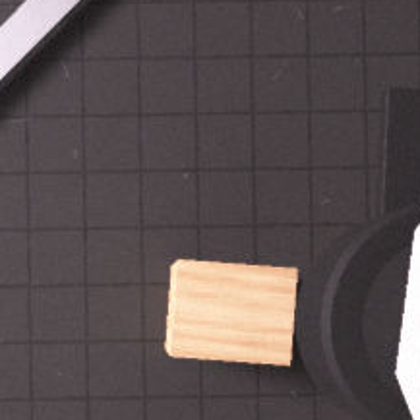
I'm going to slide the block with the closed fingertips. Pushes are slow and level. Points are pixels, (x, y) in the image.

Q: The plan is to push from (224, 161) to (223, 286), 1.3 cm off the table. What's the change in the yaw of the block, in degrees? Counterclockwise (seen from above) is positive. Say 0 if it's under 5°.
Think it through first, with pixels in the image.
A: In the image, it goes mostly down.
The center of mass is at (226, 311).
The push's line passes through the center of mass.
Pushing down, through the center of mass, slides it with almost no turn.
Answer: 0
